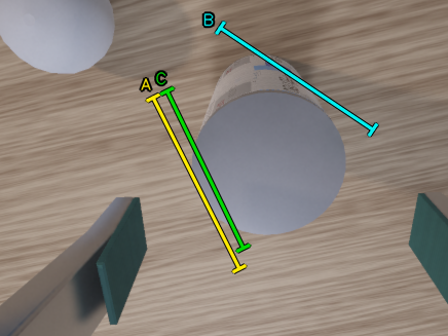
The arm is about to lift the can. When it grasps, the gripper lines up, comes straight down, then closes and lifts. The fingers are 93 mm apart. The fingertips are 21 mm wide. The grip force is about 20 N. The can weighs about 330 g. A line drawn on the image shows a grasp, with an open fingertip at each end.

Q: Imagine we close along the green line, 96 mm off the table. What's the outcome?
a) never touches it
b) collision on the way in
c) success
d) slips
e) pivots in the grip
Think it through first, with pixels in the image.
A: Open fingertips: (167, 91) and (243, 248)
Way in: clear.
The fingers overlap it by 26 mm from their tips.
They meet a corner or a slope.
That's too steep for friction to hold.
Answer: d
